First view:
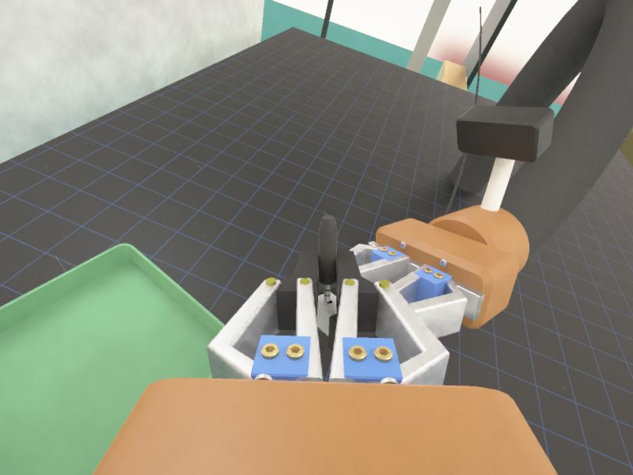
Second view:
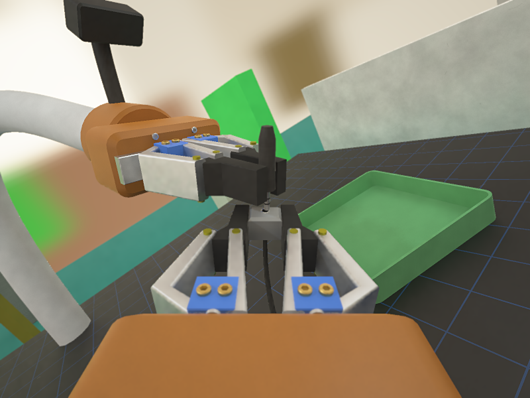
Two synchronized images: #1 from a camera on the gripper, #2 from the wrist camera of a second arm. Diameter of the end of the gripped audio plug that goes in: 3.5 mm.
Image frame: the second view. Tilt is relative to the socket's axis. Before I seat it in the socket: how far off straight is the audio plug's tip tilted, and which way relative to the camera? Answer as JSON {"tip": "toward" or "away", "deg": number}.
{"tip": "toward", "deg": 5}

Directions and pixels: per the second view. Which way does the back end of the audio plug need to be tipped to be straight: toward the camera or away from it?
The back end needs to be tipped toward the camera.
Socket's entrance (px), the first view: (328, 301)
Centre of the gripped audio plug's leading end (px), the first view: (327, 300)
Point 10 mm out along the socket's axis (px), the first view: (330, 286)
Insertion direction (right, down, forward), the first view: [-0.06, 0.93, 0.37]
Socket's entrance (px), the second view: (265, 210)
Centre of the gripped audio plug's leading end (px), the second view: (266, 209)
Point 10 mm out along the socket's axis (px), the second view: (265, 196)
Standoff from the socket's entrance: 0.2 mm
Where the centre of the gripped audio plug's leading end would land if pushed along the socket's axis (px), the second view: (266, 210)
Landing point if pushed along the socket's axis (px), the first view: (327, 301)

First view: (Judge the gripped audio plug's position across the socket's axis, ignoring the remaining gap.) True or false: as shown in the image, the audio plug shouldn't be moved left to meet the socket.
True
